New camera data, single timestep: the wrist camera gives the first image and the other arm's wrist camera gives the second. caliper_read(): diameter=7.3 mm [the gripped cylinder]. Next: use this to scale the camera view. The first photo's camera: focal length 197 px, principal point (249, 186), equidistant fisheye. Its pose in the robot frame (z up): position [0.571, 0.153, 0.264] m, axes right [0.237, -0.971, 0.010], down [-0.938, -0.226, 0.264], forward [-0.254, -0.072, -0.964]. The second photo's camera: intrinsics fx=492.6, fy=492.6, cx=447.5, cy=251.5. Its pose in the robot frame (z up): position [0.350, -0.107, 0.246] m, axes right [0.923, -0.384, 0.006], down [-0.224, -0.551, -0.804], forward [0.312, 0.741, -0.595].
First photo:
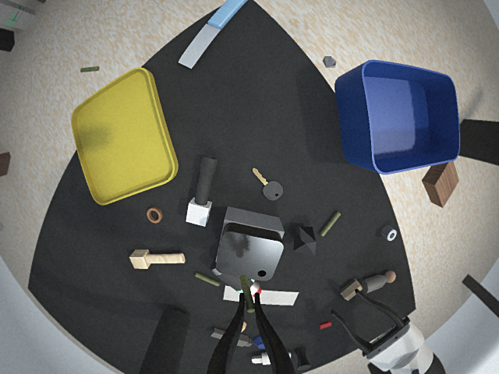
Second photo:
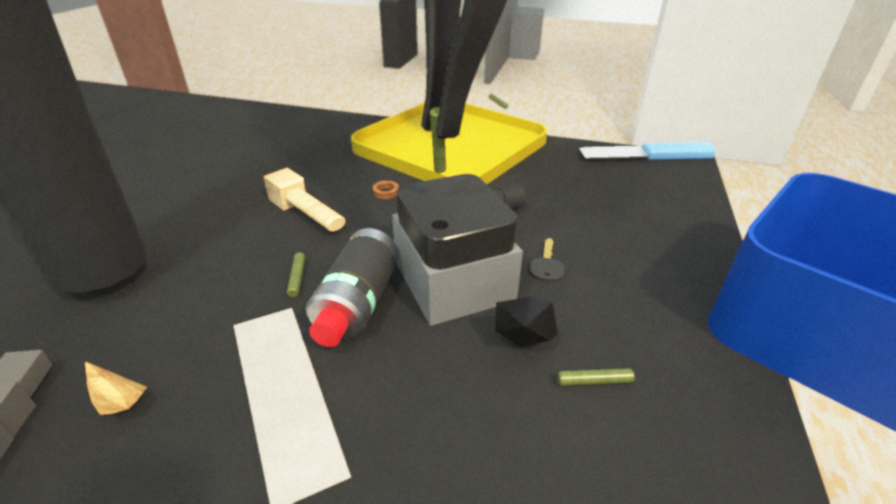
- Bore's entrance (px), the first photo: (261, 273)
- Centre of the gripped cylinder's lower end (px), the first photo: (243, 276)
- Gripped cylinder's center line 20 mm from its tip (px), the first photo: (247, 293)
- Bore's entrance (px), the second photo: (439, 224)
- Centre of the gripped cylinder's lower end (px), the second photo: (440, 169)
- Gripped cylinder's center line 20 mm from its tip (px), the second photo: (438, 141)
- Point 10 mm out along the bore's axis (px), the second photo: (439, 209)
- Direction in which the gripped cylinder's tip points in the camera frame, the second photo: [0.02, 0.63, 0.78]
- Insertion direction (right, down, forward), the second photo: [-0.01, 0.80, 0.59]
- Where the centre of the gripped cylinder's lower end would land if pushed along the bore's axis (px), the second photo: (440, 202)
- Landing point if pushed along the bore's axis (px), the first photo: (243, 263)
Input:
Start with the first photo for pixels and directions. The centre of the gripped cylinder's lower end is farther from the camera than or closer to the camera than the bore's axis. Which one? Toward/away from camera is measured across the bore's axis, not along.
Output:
Closer
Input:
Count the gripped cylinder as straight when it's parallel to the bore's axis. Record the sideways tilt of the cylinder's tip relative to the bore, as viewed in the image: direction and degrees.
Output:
Left, 10°
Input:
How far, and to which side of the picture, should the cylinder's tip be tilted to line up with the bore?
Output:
10° to the right
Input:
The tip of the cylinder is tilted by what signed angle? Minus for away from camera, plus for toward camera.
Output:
+11°
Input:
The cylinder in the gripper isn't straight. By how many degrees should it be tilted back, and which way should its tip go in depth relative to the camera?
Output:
11°, tip away from the camera
